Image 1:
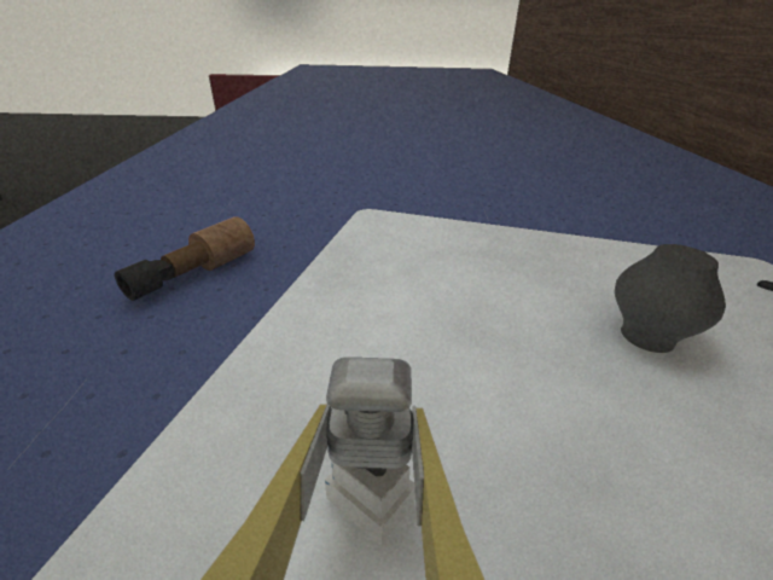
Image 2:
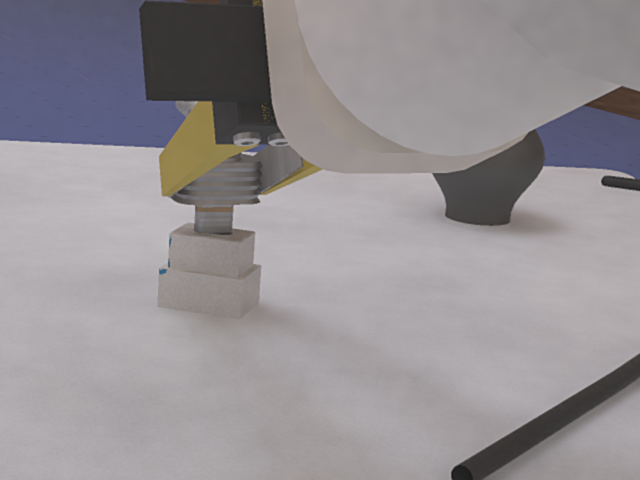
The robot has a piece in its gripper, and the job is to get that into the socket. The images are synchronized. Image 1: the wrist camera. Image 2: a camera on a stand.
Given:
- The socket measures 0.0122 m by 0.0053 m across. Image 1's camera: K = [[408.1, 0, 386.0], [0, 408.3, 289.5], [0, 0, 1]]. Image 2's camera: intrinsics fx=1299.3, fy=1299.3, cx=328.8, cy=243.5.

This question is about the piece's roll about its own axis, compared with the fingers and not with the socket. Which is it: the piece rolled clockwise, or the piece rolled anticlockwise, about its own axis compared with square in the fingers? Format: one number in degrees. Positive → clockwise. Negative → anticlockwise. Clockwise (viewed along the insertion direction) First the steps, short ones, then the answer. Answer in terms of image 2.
Across its bottom, its midline runs from (195, 231) to (230, 230)
Square in the fingers, that would run from (195, 231) to (230, 230)
So it's rolled about 0°
Answer: 0
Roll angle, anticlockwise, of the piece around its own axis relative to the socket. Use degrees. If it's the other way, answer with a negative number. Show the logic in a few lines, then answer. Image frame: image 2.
Across its bottom, its midline runs from (195, 231) to (230, 230)
Matched to the socket, that would run from (195, 228) to (230, 233)
So it's rolled about 37° anticlockwise
Answer: 37
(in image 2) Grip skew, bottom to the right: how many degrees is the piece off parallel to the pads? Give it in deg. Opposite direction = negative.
0
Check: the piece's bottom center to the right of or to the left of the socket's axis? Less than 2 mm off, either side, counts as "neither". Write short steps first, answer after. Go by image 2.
Bottom at (213, 231), socket at (213, 231)
Gap along the axis ≈ 0.1 mm
Pushed straight in, it lands at (213, 231)
Its miss has a component of 0.0 px to the left
Scale that way ≈ 3.36 px/mm
Offset = 0.0 / 3.36 = 0.0 mm
Answer: neither
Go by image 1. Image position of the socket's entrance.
(370, 463)
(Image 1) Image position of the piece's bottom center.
(370, 462)
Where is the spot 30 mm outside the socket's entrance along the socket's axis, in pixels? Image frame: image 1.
(370, 401)
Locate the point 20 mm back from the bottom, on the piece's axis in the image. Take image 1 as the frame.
(370, 423)
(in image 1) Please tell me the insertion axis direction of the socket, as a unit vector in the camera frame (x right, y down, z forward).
[-0.02, 0.83, 0.55]
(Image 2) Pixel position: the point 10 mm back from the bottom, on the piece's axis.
(214, 198)
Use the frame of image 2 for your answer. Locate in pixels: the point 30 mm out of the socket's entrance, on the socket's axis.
(218, 132)
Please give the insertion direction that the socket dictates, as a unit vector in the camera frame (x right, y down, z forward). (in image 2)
[-0.08, 0.97, 0.24]
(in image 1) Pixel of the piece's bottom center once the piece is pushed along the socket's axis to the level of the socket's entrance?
(370, 463)
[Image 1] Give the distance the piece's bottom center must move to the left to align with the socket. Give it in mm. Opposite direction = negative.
0.0
